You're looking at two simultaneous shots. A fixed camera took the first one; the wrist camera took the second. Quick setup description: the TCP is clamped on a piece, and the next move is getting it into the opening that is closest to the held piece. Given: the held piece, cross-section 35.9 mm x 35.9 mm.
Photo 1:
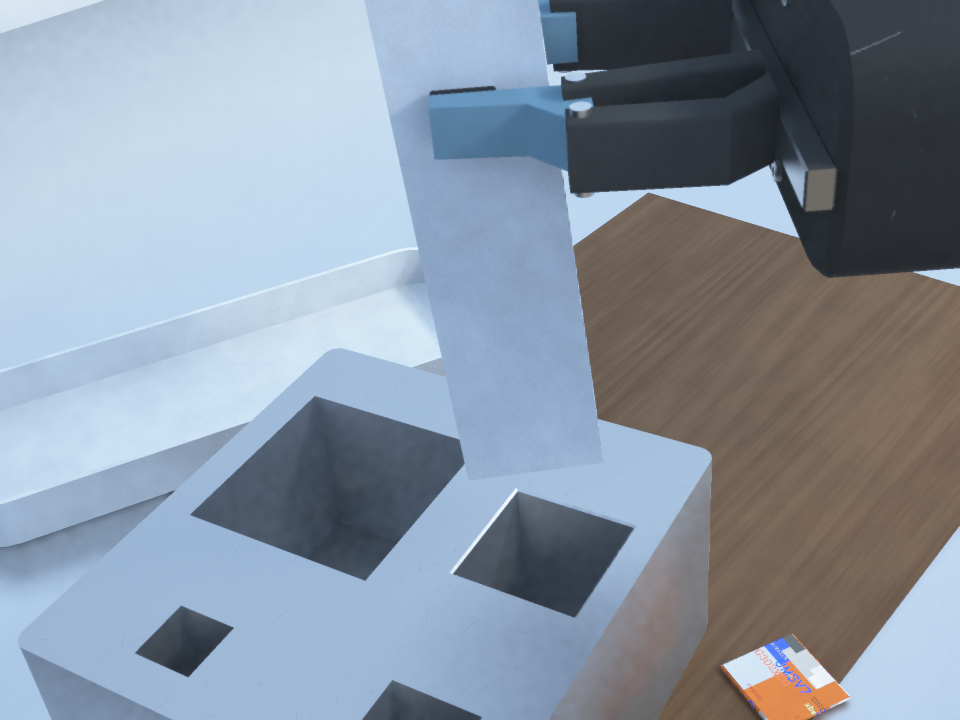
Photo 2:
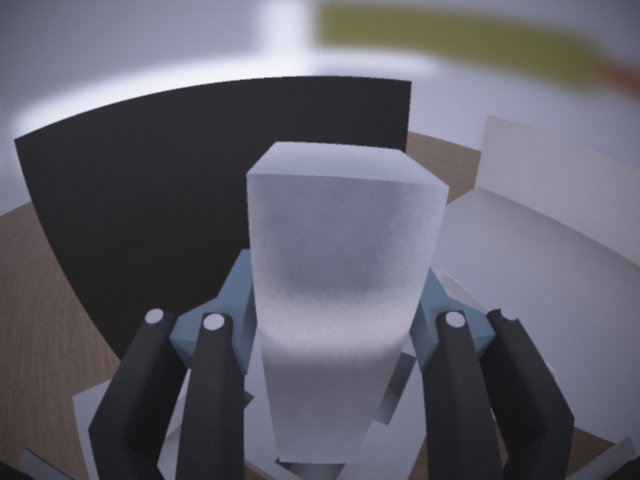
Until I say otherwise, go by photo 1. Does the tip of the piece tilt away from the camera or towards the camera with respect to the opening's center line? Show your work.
If it were straight, the piece would be seen about 51° from end-on
It's seen about 55° from end-on
Its top leans 55 - 51 = 4° away from the camera, so its tip points towards the camera
Answer: Towards
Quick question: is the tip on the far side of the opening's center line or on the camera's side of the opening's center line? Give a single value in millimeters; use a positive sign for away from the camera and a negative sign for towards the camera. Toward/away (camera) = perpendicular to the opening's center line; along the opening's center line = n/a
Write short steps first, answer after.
Photo 1: tip at (533, 431), opening at (544, 548)
Photo 2: tip at (316, 433), opening at (316, 453)
Let g be the gap along the axis, d the offset away from photo 1's camera, and s the offset to the right in photo 1
s ≈ -0.5 mm
In photo 1 it looks 31.9 mm out along the axis: 0.72 g + 0.7 d = 31.9
In photo 2 it looks 0.4 mm across the axis (right is positive): 1.0 d - 0.04 s = 0.4
Solving: g = 43.9 mm, d = 0.4 mm
Answer: 0.4
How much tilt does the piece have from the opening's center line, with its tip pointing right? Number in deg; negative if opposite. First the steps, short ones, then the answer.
Tip at (533, 431)
50 mm back along its center line: (505, 274)
If it were straight, that would be at (521, 277)
The difference has a component of 15.8 px left
At about 3.95 px/mm, that's 15.8 / 3.95 = 4.0 mm
Its top leans asin(4.0 / 50) = 5° that way, so its tip points right
Answer: 5
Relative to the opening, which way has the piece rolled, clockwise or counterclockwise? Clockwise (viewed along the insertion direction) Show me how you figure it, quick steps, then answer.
Across its tip, its midline runs from (469, 440) to (598, 423)
Matched to the opening, that would run from (477, 420) to (591, 443)
So it's rolled about 30° counterclockwise
Answer: Counterclockwise
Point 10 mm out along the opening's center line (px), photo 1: (542, 523)
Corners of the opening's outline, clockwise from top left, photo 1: (517, 489), (633, 526), (574, 615), (452, 572)
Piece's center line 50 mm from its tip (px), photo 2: (321, 386)
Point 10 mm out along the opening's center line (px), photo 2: (316, 449)
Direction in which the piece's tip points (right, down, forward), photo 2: [-0.05, 0.88, 0.47]
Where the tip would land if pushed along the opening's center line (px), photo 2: (316, 452)
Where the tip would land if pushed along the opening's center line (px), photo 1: (542, 548)
